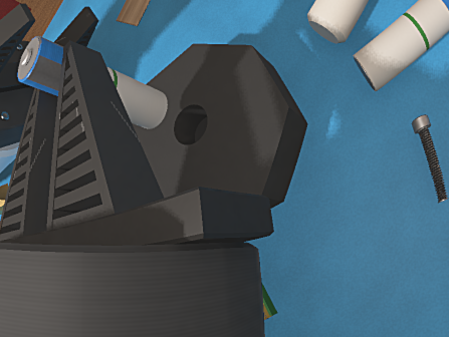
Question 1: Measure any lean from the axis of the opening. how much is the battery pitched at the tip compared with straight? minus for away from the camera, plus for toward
+2°

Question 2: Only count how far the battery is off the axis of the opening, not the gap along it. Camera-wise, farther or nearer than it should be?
Farther
